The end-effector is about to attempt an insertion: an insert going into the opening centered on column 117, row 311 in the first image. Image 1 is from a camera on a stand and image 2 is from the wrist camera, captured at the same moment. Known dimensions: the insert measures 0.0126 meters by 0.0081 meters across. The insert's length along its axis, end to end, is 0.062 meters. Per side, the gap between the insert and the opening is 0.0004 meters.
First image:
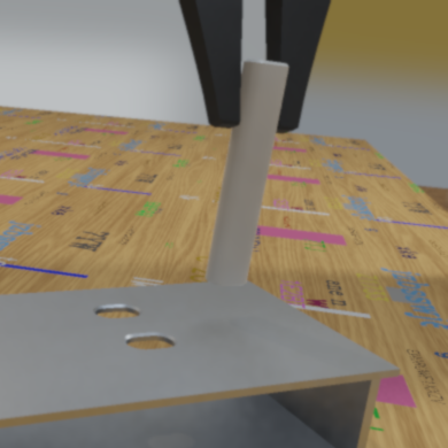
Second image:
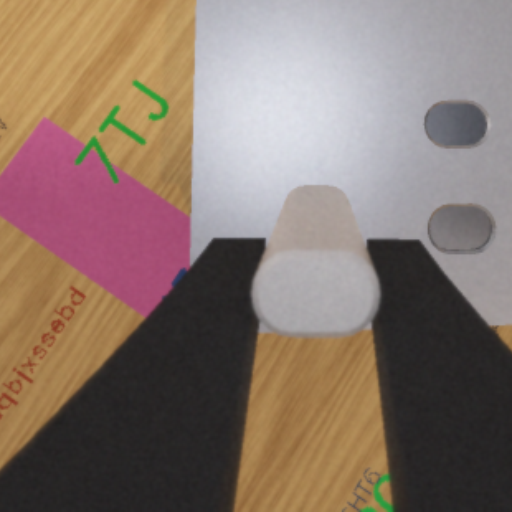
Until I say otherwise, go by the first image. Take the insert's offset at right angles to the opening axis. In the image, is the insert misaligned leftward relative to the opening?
No

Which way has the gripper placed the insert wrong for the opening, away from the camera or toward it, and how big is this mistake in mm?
Away from the camera, 10 mm.

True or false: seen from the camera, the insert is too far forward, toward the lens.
False

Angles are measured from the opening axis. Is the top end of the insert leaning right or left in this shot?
Right.

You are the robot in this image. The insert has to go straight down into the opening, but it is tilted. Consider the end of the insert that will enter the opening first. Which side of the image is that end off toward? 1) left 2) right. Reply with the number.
1

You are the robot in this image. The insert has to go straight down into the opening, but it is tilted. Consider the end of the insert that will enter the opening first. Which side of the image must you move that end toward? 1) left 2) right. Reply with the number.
2

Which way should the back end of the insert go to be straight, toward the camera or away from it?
Toward the camera, by 2°.

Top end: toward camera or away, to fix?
toward
